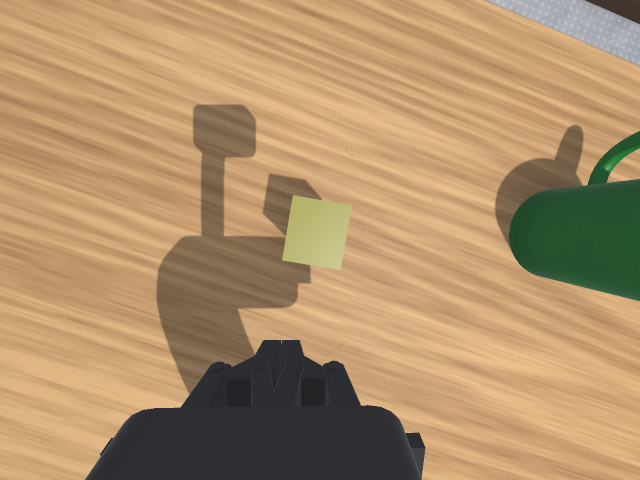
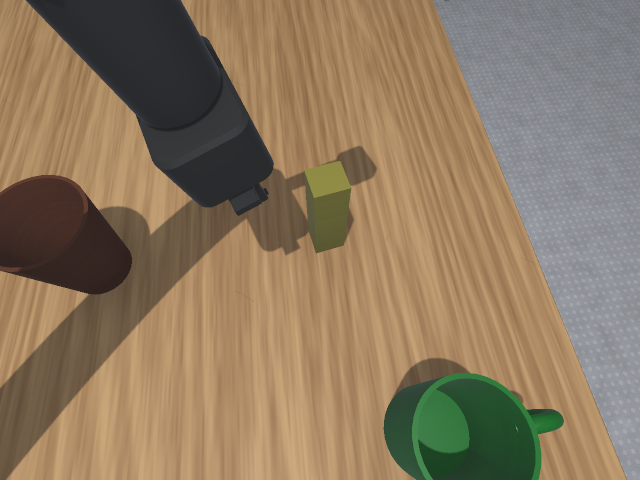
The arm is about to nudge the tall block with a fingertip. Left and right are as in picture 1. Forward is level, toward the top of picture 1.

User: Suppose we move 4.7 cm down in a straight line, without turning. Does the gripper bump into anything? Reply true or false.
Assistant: false
